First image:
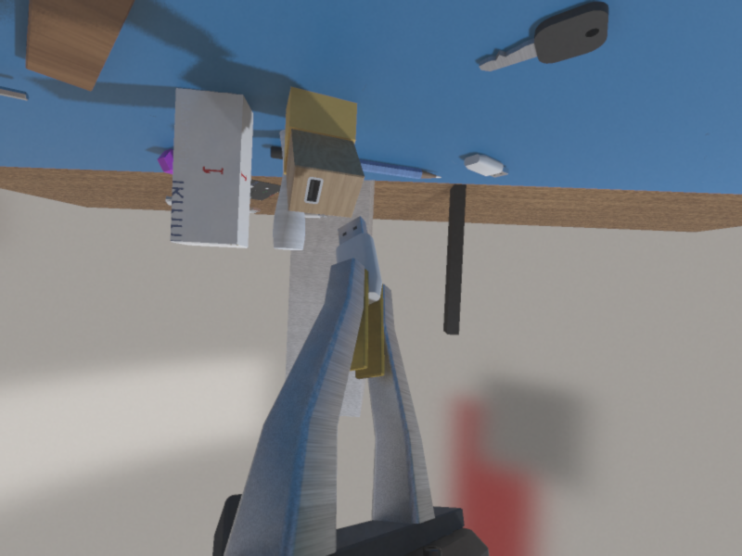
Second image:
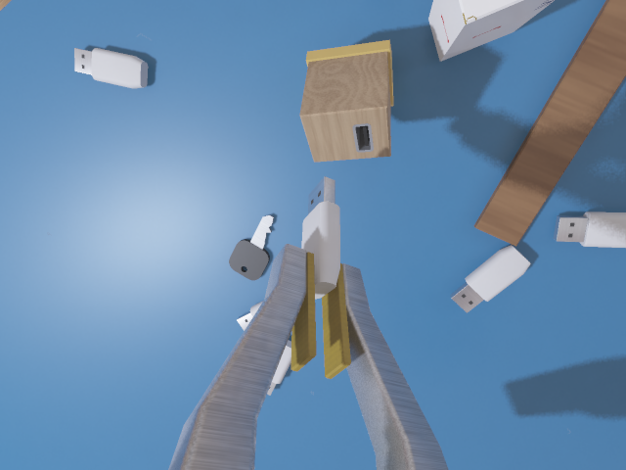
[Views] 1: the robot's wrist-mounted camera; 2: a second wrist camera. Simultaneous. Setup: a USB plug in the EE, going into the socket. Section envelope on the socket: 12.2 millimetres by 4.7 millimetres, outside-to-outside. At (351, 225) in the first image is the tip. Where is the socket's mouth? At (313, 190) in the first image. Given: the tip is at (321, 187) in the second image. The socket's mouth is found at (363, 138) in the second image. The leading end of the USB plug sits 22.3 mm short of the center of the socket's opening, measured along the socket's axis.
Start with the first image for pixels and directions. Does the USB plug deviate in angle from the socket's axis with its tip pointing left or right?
right
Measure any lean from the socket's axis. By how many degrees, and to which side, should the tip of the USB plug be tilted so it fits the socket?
4° to the left
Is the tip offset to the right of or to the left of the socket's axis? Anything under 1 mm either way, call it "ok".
right
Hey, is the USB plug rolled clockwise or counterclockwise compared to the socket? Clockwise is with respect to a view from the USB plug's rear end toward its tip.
clockwise
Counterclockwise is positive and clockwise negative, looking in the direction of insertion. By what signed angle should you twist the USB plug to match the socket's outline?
+41°
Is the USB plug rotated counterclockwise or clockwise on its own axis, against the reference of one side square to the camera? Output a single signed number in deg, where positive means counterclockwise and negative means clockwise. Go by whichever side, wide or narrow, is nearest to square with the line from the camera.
+28
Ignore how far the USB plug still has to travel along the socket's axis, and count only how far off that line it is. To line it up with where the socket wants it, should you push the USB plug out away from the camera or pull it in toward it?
Pull in
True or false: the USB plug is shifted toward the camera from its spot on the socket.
False
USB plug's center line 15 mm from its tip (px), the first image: (355, 249)
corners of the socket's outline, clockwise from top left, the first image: (310, 178), (321, 180), (316, 202), (306, 200)
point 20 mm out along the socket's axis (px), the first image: (317, 219)
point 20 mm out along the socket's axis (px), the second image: (361, 178)
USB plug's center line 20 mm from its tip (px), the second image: (320, 233)
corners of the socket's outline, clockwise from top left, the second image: (355, 126), (367, 125), (370, 149), (359, 150)
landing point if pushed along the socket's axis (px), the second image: (326, 142)
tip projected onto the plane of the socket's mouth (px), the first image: (344, 193)
